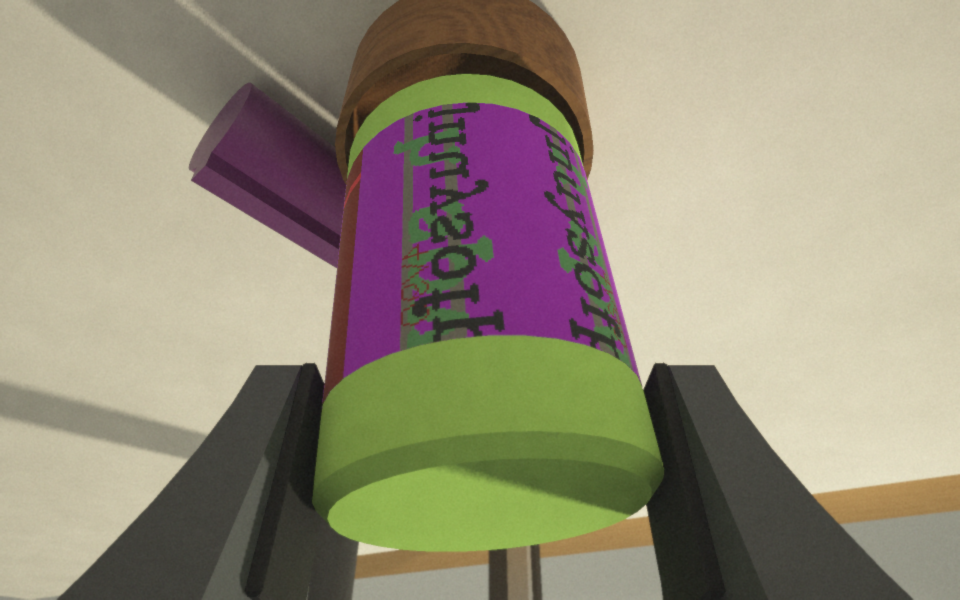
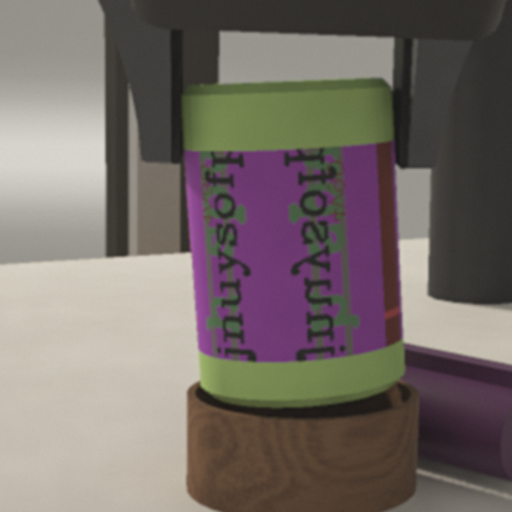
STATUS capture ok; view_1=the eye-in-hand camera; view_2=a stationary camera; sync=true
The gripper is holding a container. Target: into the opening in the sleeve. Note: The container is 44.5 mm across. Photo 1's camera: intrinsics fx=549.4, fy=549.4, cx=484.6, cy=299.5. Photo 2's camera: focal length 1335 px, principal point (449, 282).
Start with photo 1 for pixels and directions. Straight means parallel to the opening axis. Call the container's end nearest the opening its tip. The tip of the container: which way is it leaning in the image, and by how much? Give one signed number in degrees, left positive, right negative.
4°
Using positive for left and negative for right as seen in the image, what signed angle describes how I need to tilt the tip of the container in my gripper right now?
-4°
